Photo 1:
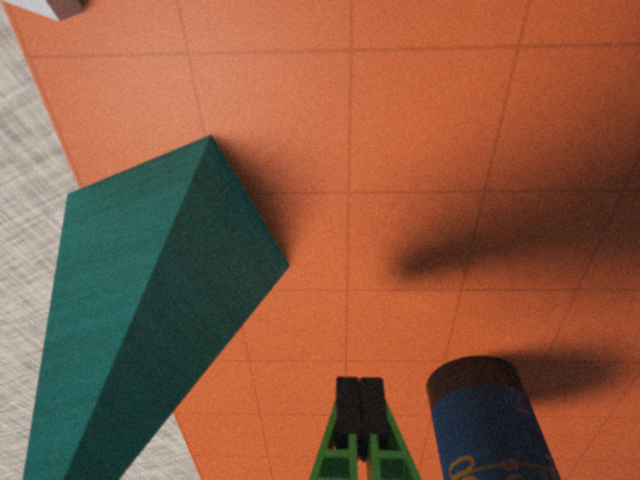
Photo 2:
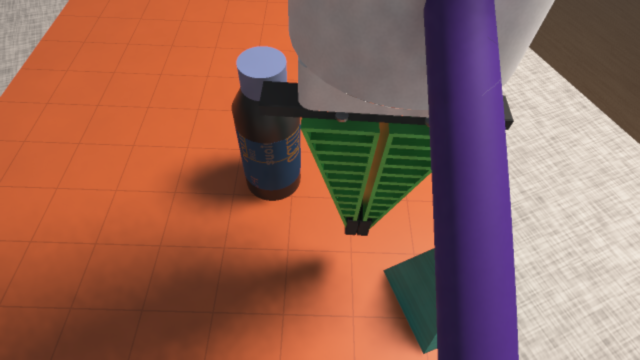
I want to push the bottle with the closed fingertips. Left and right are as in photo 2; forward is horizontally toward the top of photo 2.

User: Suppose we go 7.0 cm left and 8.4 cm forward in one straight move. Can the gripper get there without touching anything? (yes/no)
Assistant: no
